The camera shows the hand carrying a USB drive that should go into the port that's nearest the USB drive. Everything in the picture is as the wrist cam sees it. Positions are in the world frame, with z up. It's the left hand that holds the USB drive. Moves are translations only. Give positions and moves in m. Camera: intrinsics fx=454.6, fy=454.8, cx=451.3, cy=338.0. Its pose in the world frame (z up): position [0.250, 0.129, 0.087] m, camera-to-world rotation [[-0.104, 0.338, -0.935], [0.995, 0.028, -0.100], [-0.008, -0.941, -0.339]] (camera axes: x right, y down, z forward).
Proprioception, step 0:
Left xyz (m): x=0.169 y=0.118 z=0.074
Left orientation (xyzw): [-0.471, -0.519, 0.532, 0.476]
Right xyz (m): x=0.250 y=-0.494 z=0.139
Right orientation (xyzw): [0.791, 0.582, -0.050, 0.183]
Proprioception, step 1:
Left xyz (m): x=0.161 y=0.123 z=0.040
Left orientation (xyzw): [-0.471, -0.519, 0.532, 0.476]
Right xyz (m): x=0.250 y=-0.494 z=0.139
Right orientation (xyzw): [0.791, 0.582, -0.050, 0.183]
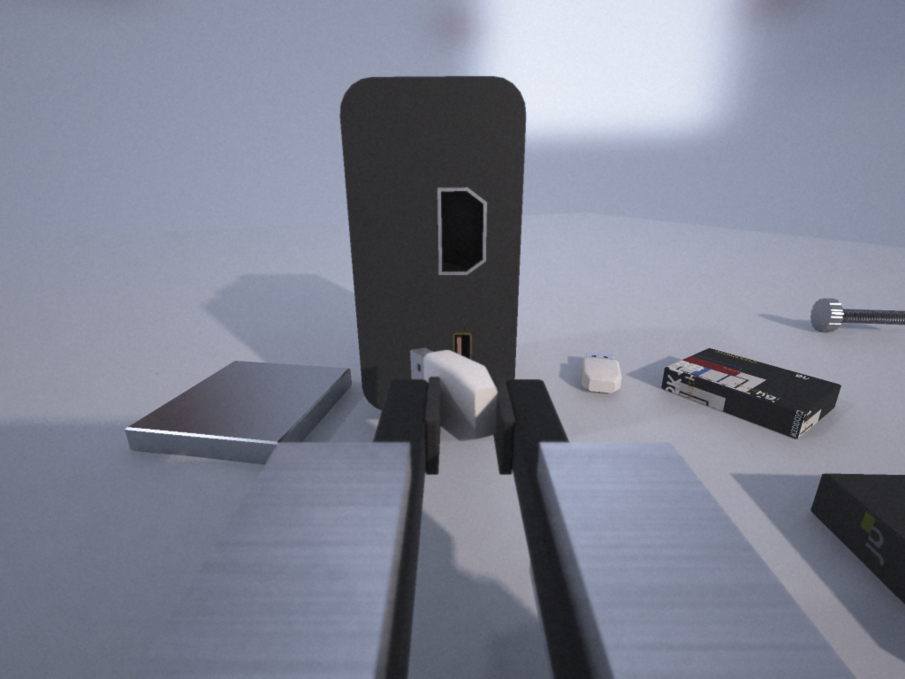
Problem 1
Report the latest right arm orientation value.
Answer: [0.791, 0.582, -0.050, 0.183]

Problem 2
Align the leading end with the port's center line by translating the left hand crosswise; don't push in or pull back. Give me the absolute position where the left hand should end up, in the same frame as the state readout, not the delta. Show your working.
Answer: Now at x=0.161 y=0.123 z=0.040
Move by x=-0.001 y=0.012 z=-0.004
x: 0.161 - 0.001 = 0.160
y: 0.123 + 0.012 = 0.135
z: 0.040 - 0.004 = 0.036
Answer: x=0.160 y=0.135 z=0.036
